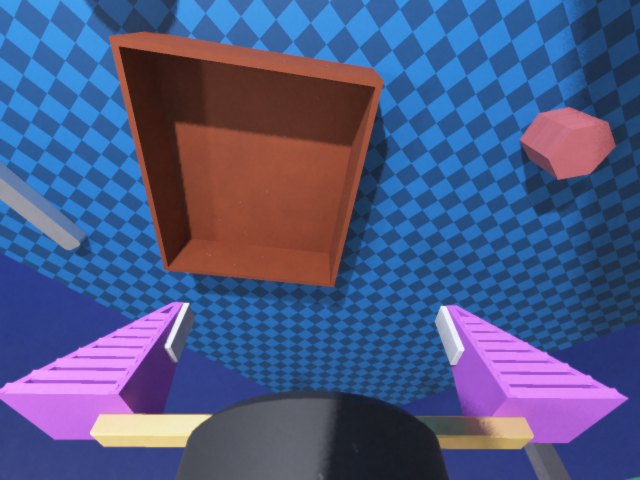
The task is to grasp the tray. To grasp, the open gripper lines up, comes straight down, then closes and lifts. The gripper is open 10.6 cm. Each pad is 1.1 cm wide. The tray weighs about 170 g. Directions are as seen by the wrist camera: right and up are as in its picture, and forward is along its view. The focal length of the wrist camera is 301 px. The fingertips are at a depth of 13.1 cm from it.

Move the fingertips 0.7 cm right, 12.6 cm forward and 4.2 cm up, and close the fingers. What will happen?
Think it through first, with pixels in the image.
Open fingertips: (264, 226) and (388, 228)
Their height above the table: 3.1 cm
Way in: clear.
The fingers overlap it by 1.5 cm from their tips.
Width at the pads: 0.5 cm
Once gripped, the pads press on it about 5° from head-on.
Weight: about 170 g
Center of mass: (258, 176), 8.0 cm horizontally from the middle of where it's gripped
The pads can hold that.
Answer: It's held firmly, and lifts cleanly.

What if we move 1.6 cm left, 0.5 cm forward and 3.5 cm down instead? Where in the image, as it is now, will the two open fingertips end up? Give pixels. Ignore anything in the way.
(161, 387) and (397, 389)

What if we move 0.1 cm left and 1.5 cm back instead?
(172, 319) and (448, 322)
